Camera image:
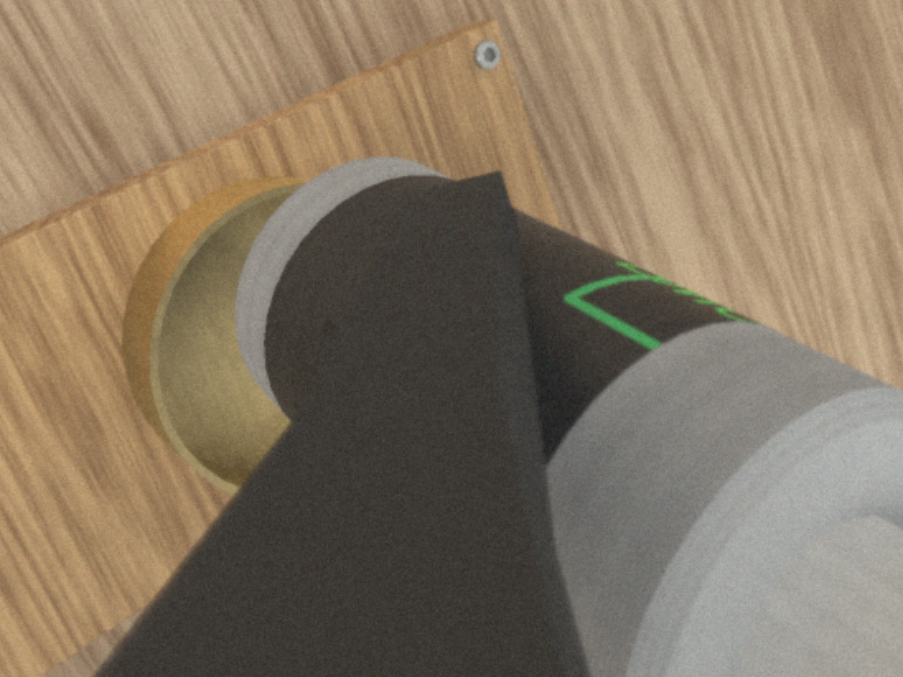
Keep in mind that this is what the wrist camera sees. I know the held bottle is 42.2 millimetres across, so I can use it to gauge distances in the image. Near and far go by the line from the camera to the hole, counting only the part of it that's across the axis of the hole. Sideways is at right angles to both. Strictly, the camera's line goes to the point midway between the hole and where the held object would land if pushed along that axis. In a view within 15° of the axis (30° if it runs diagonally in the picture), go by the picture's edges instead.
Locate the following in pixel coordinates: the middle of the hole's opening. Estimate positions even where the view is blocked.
[309, 343]

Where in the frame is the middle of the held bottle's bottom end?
[360, 287]

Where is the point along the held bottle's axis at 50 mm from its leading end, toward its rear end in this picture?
[571, 442]

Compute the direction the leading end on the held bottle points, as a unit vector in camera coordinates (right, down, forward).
[-0.52, -0.28, 0.81]

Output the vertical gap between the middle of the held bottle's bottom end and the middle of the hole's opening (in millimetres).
12.9 mm

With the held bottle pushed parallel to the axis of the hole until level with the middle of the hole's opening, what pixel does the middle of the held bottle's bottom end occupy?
[322, 274]

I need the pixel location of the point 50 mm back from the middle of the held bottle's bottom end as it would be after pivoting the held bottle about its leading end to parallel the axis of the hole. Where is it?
[577, 359]

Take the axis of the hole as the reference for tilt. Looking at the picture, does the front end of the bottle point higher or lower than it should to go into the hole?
higher

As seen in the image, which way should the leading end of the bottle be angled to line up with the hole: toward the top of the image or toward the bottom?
bottom

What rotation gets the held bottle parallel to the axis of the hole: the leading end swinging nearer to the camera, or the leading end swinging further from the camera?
further

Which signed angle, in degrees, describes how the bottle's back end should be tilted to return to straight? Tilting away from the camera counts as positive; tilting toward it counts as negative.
-5°

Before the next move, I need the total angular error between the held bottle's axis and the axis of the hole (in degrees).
11°
